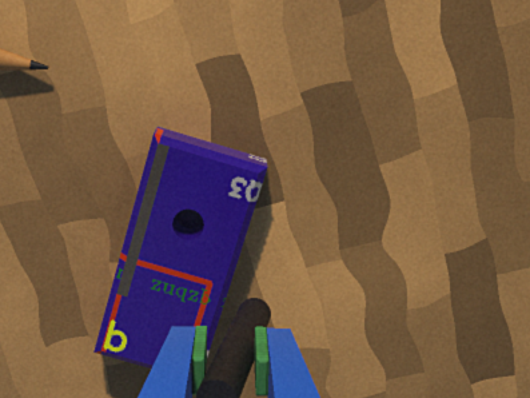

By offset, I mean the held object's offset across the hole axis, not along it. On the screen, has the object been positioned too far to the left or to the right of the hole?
It has been positioned too far to the right.
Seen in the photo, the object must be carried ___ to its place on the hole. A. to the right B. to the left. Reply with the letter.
B
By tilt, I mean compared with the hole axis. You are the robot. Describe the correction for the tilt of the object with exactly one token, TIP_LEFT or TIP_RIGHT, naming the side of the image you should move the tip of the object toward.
TIP_LEFT
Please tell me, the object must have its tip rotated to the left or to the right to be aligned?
To the left.
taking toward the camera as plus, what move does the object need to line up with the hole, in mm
+9.5 mm
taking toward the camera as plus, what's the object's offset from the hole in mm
-9.5 mm
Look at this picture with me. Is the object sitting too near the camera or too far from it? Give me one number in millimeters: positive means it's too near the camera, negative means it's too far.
-9.5 mm
